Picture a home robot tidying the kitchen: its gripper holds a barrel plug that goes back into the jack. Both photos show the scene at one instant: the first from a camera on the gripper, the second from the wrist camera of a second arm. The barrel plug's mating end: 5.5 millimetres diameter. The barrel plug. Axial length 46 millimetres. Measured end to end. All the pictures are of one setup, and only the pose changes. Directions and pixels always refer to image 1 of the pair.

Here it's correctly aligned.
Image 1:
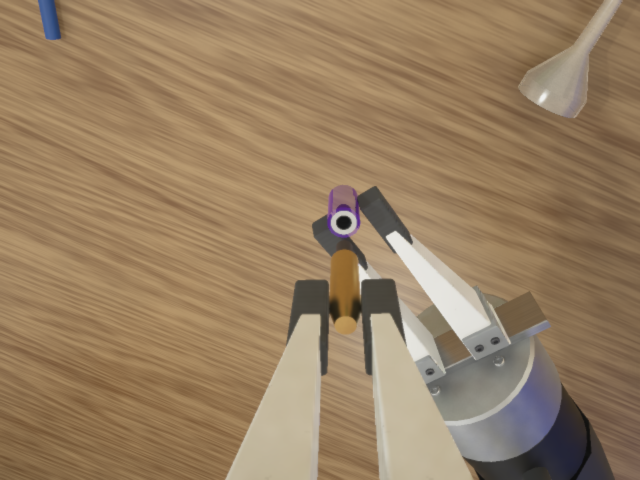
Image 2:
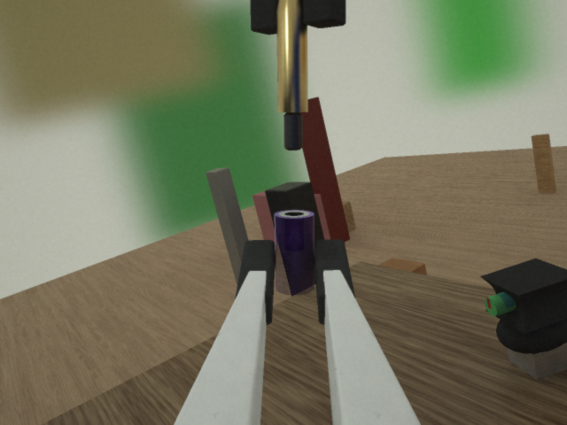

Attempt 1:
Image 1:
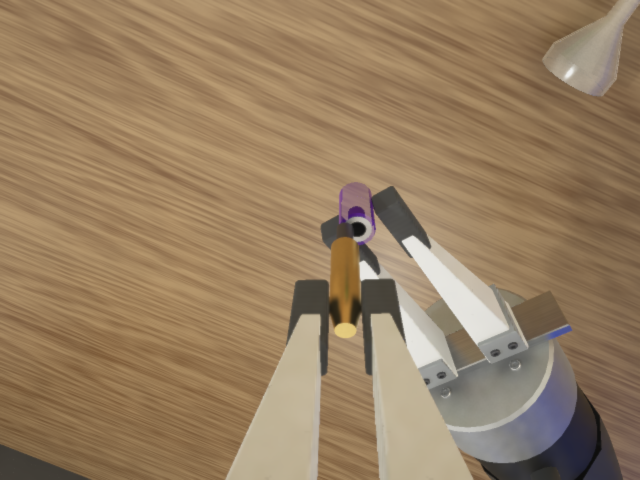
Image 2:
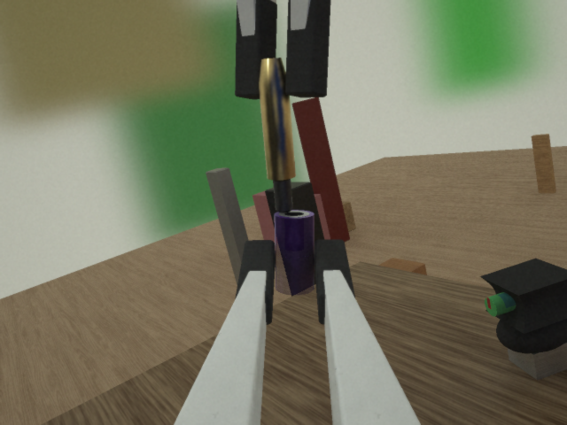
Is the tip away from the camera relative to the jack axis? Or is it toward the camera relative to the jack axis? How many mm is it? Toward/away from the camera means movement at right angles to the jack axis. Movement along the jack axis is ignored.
toward, 1 mm

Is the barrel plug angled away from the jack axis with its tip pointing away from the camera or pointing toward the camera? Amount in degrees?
toward, 6 deg

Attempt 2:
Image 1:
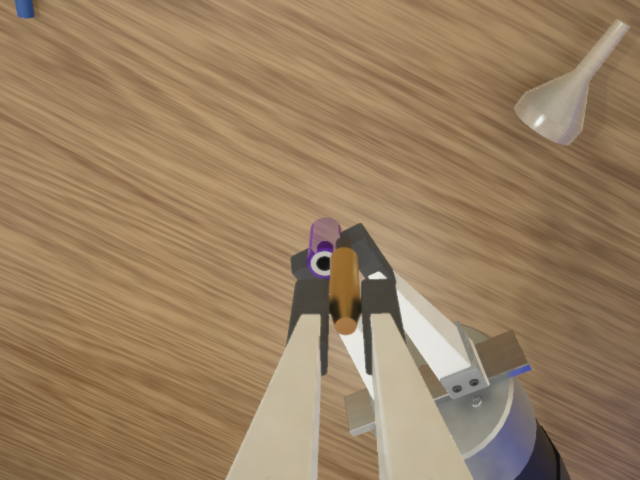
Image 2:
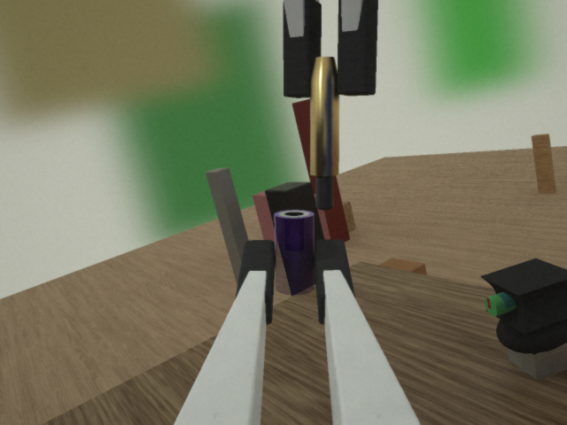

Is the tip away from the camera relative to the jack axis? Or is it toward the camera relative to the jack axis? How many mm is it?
toward, 8 mm

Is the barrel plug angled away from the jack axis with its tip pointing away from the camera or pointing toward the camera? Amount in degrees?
0 deg
